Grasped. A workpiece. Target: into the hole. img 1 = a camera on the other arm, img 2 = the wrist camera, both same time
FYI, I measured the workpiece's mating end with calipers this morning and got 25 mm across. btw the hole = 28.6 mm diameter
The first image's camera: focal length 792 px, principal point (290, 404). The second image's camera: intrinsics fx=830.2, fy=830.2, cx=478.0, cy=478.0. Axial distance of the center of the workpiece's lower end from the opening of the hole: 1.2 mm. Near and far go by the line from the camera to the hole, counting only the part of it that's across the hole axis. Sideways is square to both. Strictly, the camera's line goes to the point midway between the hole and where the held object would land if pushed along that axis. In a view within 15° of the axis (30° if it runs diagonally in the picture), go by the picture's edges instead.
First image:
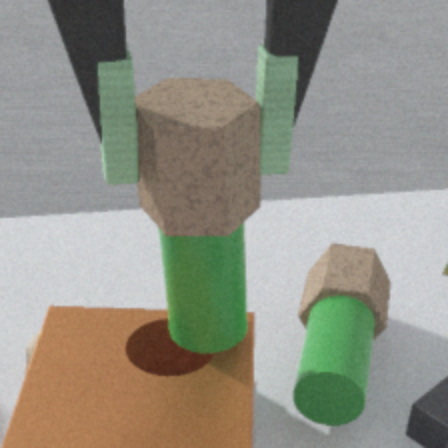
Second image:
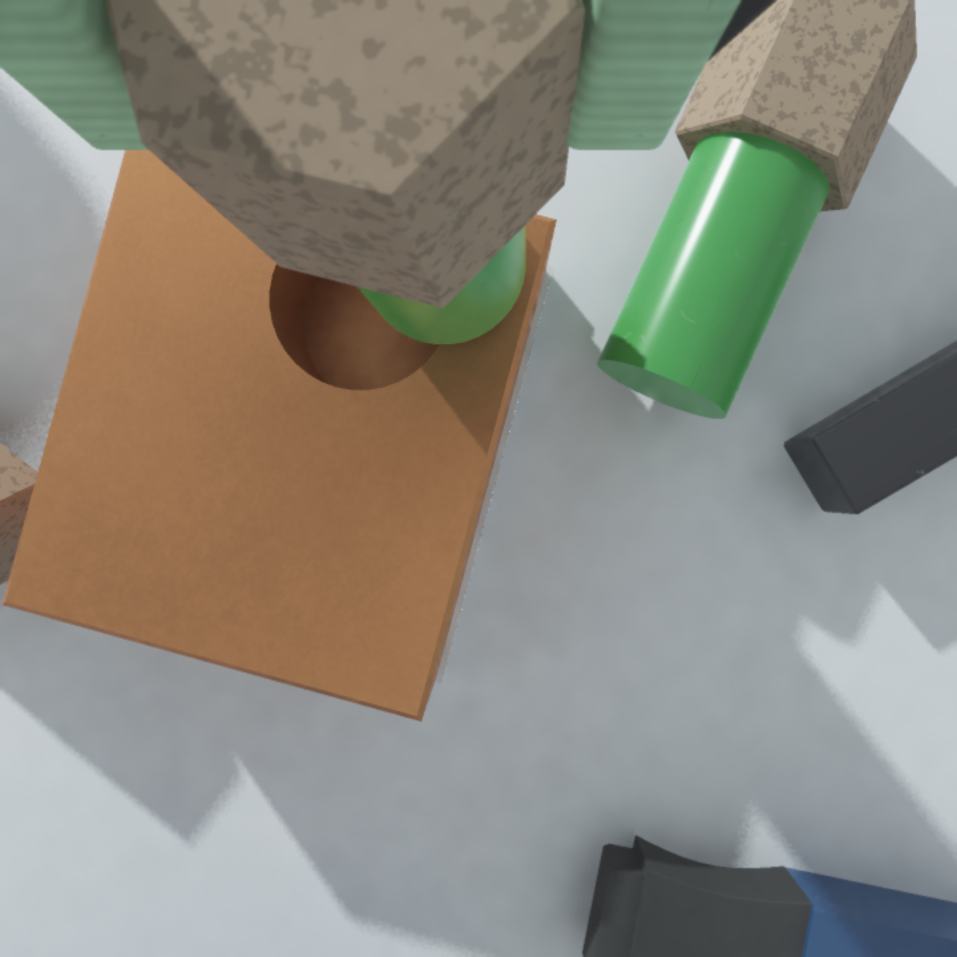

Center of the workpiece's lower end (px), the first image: (208, 327)
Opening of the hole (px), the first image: (171, 346)
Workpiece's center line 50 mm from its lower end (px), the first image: (199, 187)
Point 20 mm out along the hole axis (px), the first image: (167, 294)
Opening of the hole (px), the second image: (360, 298)
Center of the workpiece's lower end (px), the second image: (444, 263)
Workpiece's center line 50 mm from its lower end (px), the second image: (388, 117)
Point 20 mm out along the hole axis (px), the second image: (334, 264)
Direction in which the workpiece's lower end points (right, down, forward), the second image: [0.06, 0.01, 1.00]
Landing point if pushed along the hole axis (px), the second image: (444, 265)
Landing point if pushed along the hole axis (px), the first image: (208, 330)

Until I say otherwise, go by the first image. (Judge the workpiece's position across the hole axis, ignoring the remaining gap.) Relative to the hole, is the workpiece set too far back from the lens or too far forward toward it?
Too far back from the lens, 7.1 mm.

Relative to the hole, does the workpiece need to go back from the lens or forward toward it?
Forward toward the lens, 7.1 mm.

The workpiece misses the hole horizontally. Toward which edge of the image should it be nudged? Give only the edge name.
left

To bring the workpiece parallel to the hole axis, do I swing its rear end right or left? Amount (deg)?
Right, 2.1°

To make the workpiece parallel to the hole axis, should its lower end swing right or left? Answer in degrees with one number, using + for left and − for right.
2.1
